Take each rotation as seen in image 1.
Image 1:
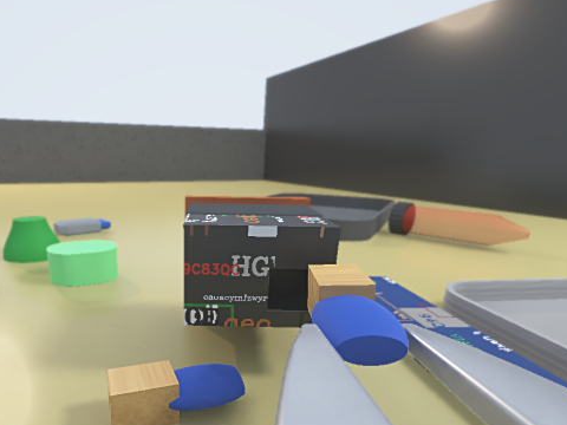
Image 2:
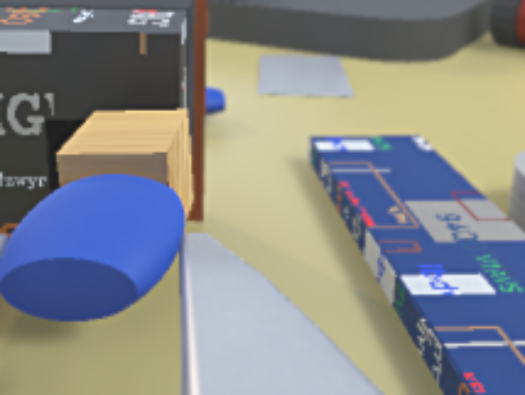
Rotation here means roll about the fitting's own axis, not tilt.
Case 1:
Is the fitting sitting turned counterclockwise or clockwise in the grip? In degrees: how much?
4.1° counterclockwise
